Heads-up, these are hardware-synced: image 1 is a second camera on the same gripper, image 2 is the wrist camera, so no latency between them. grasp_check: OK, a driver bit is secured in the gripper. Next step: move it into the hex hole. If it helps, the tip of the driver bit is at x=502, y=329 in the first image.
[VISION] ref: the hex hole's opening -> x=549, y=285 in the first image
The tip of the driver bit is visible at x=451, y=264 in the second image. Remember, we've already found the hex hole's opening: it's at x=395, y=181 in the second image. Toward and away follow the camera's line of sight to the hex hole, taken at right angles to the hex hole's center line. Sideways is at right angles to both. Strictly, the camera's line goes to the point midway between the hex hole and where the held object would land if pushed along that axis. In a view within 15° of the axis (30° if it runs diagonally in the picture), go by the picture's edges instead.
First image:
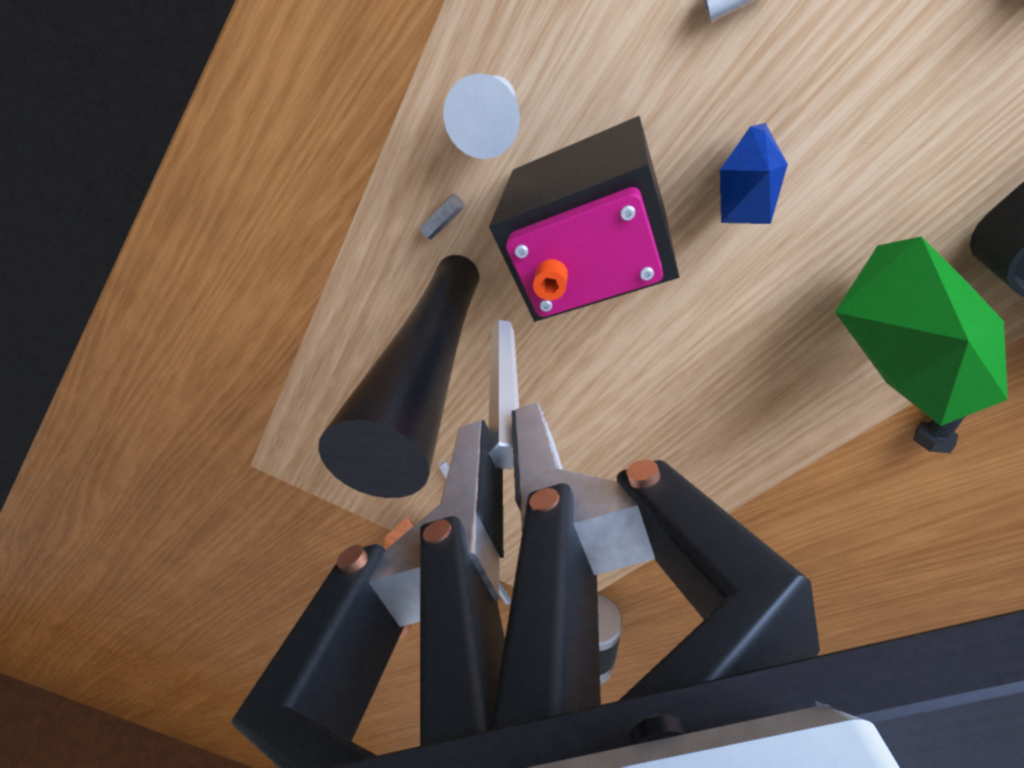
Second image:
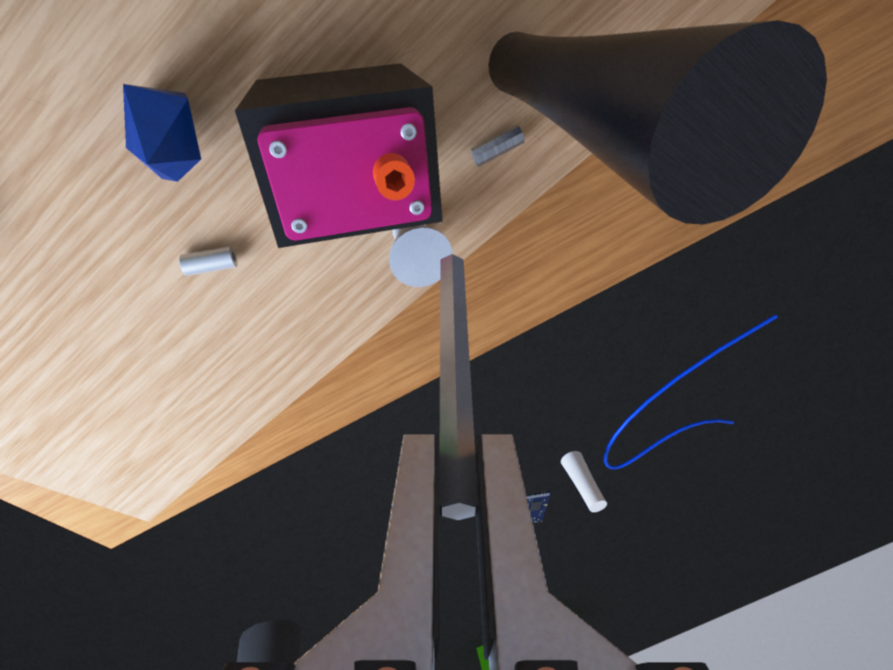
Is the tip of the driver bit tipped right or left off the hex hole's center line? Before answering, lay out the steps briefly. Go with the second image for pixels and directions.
Tip at x=451, y=264
50 mm back along its center line: x=456, y=417
If it were straight, that would be at x=516, y=387
The difference has a component of 68.3 px left
At about 5.38 px/mm, that's 68.3 / 5.38 = 12.7 mm
Its rear end leans asin(12.7 / 50) = 15° that way, so its tip points right
Answer: Right
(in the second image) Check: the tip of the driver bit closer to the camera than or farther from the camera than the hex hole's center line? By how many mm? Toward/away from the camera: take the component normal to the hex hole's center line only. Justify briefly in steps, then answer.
The second image: tip at x=451, y=264, hex hole at x=395, y=181
The first image: tip at x=502, y=329, hex hole at x=549, y=285
Let g be the gap along the axis, d the offset away from the second image's camera, and s the offset to the right in the second image
s ≈ 4.0 mm
In the second image it looks 24.9 mm out along the axis: 0.32 g + 0.95 d - 0.04 s = 24.9
In the first image it looks 15.4 mm out along the axis: 0.49 g - 0.57 d + 0.66 s = 15.4
Solving: g = 40.8 mm, d = 12.7 mm
Answer: Farther, 12.7 mm
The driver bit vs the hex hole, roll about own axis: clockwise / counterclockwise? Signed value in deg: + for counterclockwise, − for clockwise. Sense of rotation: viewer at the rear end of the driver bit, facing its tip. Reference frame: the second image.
-3
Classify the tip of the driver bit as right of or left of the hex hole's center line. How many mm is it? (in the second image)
Right, 4.0 mm
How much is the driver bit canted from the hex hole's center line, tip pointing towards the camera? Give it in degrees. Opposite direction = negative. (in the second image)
2
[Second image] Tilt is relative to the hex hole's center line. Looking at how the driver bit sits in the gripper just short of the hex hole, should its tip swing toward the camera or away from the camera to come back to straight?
Its tip should swing 2° away from the camera.
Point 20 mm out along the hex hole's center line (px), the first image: x=544, y=313
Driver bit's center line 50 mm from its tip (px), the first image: x=504, y=410
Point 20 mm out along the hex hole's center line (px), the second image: x=405, y=202
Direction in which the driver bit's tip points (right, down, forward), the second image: [0.00, -0.70, 0.71]
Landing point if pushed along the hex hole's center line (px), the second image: x=422, y=209
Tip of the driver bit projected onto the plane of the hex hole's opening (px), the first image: x=519, y=268
